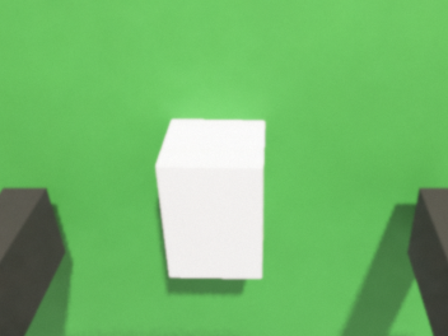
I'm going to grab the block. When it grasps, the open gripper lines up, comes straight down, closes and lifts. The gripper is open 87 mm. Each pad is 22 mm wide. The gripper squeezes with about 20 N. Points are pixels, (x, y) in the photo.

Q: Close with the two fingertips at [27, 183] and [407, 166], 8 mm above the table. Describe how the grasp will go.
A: It's held firmly, and lifts cleanly.
